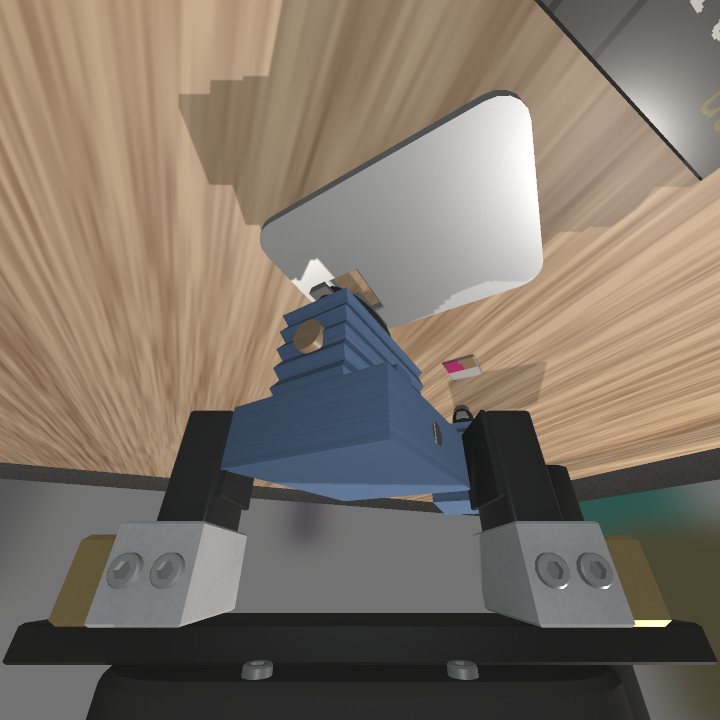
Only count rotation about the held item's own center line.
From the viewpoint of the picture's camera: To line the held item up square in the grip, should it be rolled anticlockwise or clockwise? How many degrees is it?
32° clockwise
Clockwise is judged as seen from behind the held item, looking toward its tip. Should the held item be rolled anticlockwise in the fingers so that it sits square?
No
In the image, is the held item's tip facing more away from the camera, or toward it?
Away
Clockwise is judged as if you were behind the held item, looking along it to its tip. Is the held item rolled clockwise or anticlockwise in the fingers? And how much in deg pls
32° anticlockwise
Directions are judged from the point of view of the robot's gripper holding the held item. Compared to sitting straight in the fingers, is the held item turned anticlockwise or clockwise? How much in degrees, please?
32° anticlockwise
